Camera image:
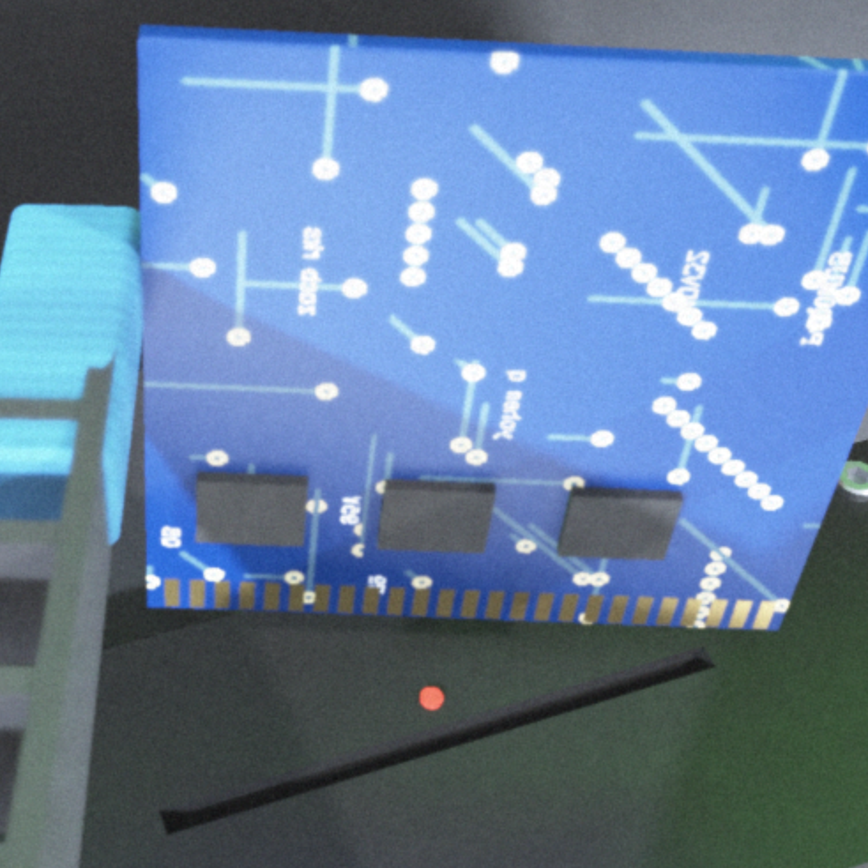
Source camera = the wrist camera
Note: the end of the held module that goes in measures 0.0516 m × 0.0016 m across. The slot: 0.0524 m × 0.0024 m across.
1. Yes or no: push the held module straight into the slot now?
No. Roll the held module 20° counterclockwise, as seen from its tail end. Then push it straight in.

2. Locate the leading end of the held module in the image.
[463, 611]

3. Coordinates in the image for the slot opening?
[449, 735]

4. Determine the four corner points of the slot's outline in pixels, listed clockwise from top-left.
[159, 810], [702, 646], [716, 666], [167, 835]

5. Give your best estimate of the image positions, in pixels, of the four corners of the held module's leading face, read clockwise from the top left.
[156, 592], [766, 615], [770, 631], [155, 608]

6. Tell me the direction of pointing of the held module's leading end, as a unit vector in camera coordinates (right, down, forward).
[-0.05, 0.74, 0.67]

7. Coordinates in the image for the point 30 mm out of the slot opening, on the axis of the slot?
[479, 511]

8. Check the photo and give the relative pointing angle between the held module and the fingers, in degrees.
89°

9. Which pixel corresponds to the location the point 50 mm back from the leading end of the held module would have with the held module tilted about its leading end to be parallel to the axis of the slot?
[530, 117]

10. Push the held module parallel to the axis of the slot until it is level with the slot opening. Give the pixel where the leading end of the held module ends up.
[447, 733]
